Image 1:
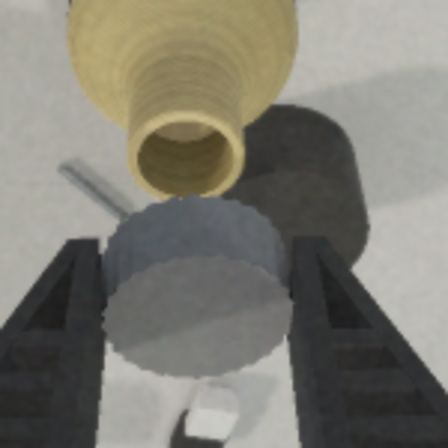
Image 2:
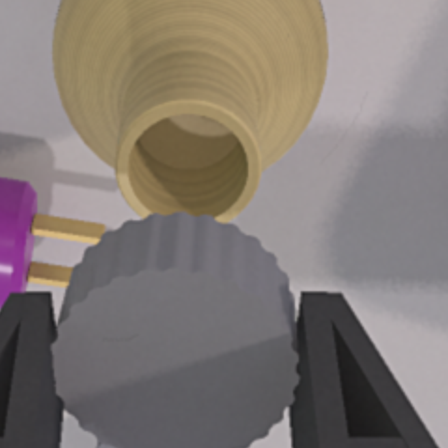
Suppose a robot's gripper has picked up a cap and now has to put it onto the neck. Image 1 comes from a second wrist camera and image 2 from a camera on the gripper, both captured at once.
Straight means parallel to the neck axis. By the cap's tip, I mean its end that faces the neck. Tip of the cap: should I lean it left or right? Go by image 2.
Left.
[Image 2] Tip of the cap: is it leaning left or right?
Right.
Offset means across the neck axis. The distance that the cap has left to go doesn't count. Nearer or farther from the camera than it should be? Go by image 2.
farther
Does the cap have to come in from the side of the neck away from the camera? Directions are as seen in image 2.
Yes
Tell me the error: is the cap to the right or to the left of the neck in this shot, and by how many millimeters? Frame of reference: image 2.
To the left, 1 millimeter
